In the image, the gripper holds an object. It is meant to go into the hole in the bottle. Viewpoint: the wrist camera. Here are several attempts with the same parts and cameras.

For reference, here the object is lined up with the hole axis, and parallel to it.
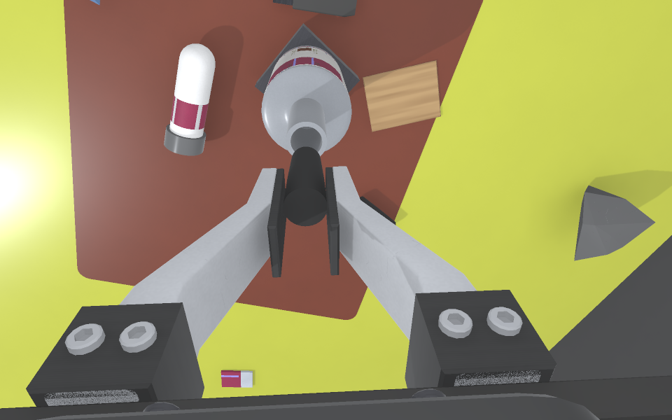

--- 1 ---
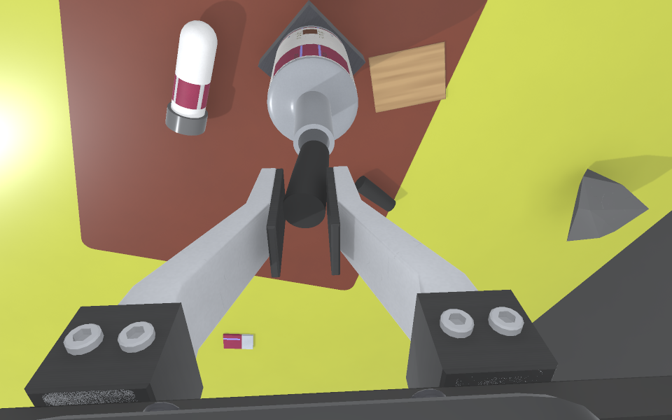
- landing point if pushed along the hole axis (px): [314, 130]
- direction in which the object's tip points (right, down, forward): [0.06, -0.60, 0.80]

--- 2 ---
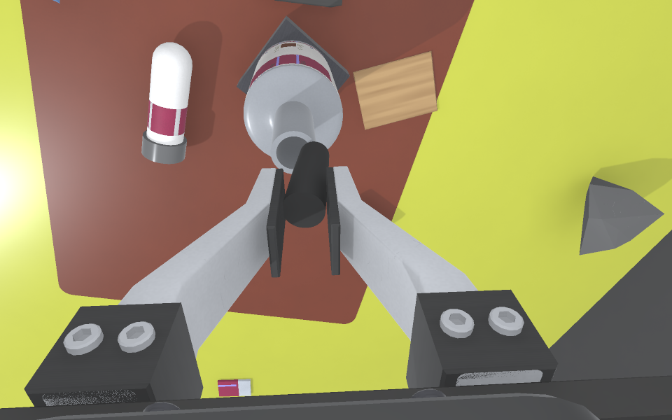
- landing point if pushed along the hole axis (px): [314, 153]
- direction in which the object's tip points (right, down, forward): [0.06, -0.58, 0.81]

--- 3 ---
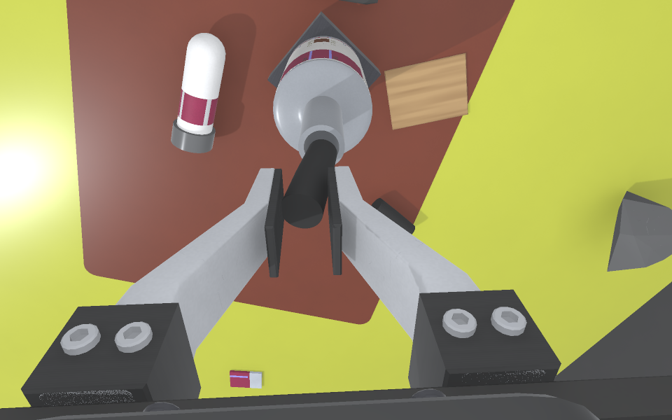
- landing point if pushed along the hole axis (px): [322, 151]
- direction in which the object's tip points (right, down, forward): [0.16, -0.61, 0.77]

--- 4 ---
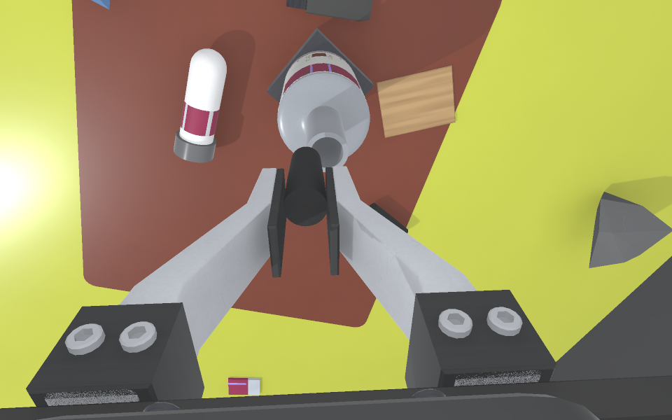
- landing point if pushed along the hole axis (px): [306, 149]
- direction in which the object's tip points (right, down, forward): [-0.05, -0.51, 0.86]

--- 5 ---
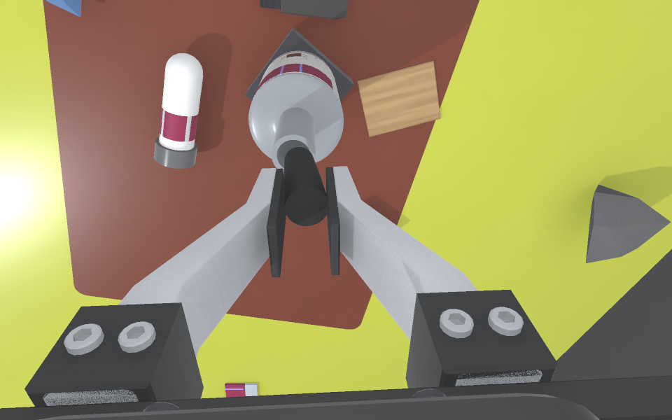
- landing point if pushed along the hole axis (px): [299, 153]
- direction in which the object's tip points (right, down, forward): [-0.14, -0.50, 0.86]
